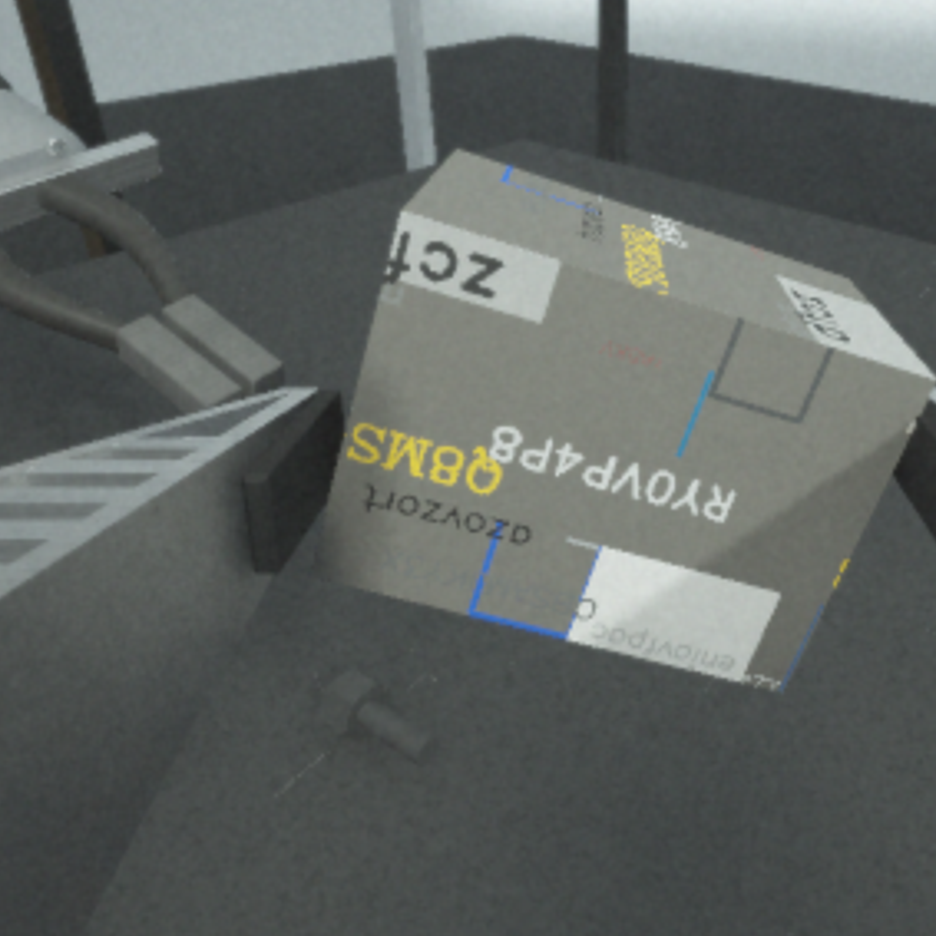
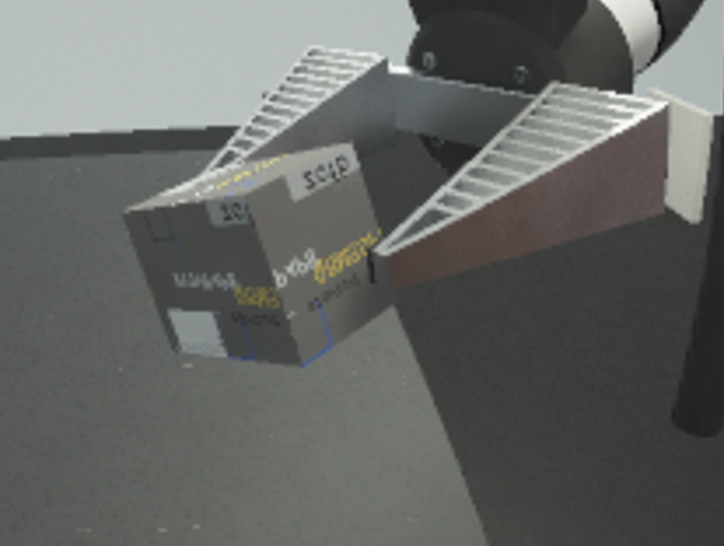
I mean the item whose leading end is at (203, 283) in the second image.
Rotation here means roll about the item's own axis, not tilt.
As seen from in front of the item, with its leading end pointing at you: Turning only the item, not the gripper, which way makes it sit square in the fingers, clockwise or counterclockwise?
Clockwise
